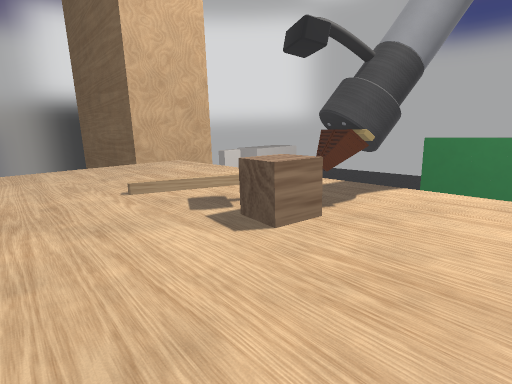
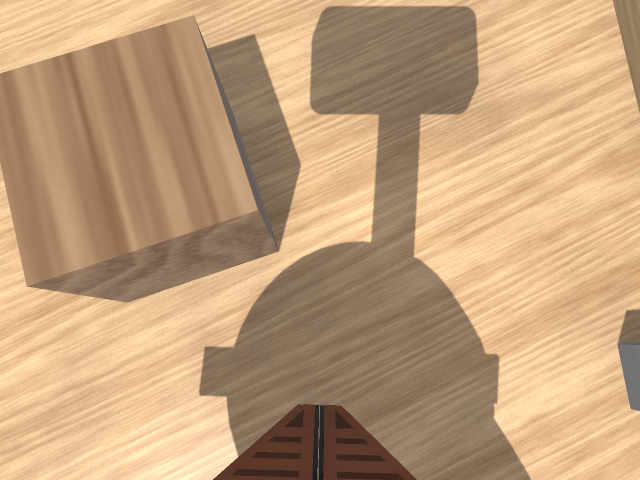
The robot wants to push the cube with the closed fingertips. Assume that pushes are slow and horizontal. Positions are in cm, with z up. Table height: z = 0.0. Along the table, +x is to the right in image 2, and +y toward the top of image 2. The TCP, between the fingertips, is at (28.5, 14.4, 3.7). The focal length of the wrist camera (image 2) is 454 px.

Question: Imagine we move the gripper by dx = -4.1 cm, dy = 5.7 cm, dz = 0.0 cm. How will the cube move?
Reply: It slides along with almost no turn.
